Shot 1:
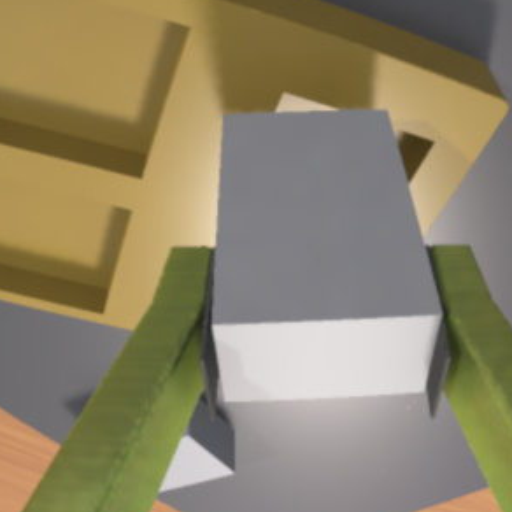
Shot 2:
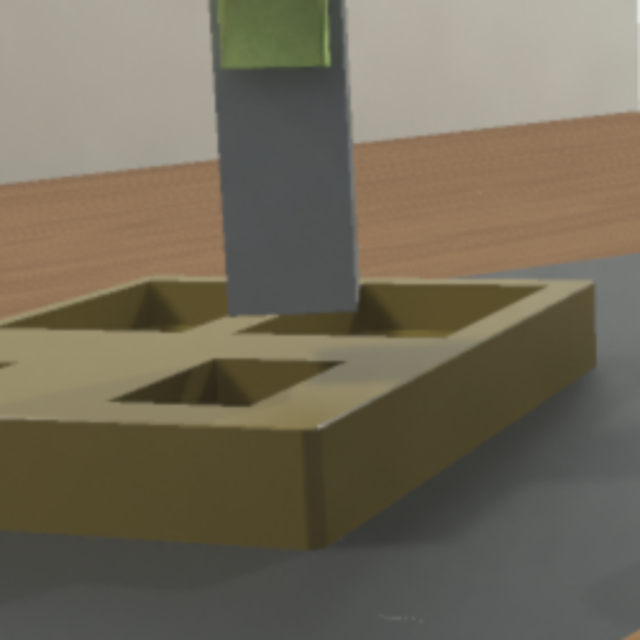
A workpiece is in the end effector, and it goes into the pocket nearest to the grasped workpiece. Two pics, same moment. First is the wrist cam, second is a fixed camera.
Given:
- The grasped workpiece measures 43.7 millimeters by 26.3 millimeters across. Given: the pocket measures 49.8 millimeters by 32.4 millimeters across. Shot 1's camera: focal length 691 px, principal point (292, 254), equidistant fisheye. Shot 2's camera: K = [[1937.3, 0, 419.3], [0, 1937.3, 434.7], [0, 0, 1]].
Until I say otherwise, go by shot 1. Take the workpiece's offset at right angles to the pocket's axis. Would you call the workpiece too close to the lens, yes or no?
Yes
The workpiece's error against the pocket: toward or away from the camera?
Toward
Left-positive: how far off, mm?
9.8 mm
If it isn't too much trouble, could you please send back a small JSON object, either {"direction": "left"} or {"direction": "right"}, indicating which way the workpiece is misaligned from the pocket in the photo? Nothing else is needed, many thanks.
{"direction": "left"}
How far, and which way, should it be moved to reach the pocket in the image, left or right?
9.8 mm right
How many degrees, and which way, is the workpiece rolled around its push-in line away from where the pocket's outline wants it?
22° counterclockwise.
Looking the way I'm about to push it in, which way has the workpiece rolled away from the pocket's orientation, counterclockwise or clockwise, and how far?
Counterclockwise, 22°.
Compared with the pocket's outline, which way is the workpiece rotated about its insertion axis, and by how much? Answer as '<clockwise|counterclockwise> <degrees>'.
counterclockwise 22
